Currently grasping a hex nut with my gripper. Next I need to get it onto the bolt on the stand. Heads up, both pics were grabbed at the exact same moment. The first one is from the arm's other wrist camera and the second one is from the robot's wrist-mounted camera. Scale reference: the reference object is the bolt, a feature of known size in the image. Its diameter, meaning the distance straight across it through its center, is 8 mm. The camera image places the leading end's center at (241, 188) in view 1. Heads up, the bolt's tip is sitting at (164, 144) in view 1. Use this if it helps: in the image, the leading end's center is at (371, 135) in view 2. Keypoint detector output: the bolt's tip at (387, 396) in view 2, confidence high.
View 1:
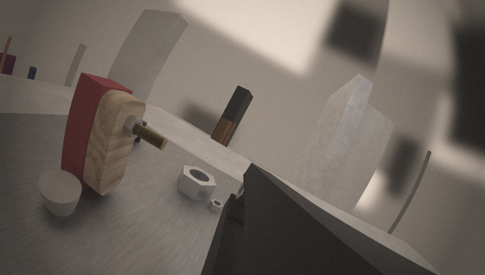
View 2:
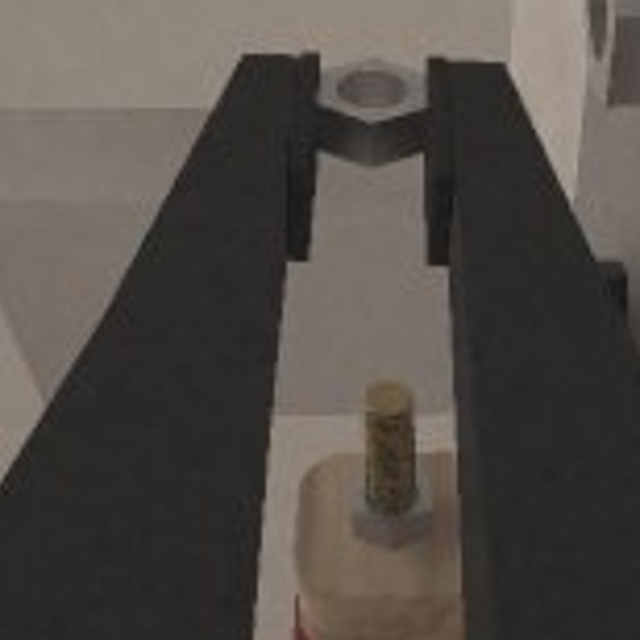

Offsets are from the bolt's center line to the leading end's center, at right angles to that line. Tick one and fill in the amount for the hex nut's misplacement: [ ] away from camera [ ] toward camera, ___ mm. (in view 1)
Toward camera, 8.8 mm
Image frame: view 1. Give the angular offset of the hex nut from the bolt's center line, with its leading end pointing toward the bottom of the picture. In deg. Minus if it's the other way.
-4
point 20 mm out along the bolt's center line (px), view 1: (192, 160)
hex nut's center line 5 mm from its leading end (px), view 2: (372, 101)
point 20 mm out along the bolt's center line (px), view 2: (384, 294)
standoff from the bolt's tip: 52.2 mm
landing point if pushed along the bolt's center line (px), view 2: (382, 439)
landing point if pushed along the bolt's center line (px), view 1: (158, 146)
